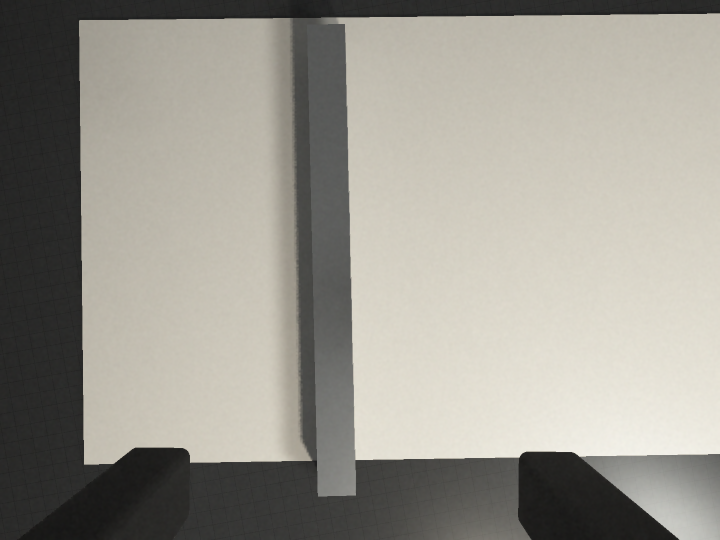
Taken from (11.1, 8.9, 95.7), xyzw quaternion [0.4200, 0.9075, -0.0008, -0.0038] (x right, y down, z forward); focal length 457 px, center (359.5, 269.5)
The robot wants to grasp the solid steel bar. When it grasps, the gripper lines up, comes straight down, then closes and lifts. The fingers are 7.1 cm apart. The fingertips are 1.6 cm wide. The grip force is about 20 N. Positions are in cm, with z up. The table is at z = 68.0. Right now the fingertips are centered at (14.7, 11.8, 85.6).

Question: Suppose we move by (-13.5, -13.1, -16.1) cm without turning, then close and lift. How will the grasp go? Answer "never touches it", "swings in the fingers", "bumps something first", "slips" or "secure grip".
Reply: swings in the fingers
